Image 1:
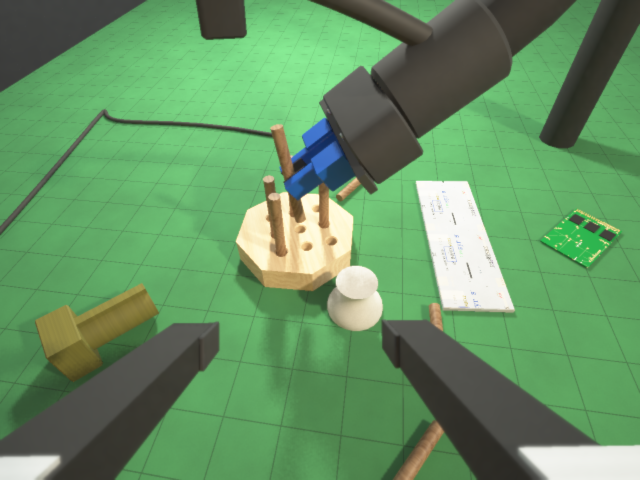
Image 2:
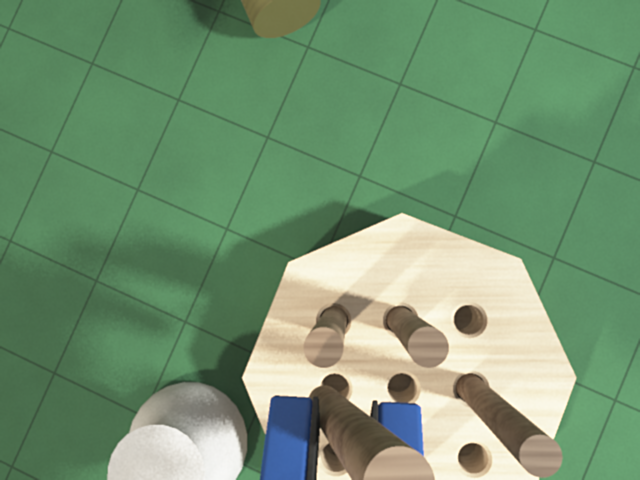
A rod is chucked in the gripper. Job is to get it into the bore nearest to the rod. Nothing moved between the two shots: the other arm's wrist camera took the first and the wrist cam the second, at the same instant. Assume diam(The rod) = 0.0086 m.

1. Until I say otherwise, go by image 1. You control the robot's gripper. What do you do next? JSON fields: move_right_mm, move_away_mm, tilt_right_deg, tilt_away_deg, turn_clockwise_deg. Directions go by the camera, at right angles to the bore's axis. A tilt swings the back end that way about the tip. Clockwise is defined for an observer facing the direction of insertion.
{"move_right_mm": 3.6, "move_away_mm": 2.5, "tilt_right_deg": 9, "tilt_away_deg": -8, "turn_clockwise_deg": 0}
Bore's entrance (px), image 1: (306, 246)
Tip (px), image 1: (300, 219)
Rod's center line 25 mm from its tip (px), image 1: (293, 193)
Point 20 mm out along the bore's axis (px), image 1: (305, 229)
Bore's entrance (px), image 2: (334, 388)
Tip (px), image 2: (323, 402)
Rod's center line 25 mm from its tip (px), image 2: (336, 416)
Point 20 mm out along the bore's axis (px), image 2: (332, 404)
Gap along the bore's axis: 33.2 mm
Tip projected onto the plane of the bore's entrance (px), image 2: (329, 376)
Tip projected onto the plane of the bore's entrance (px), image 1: (302, 248)
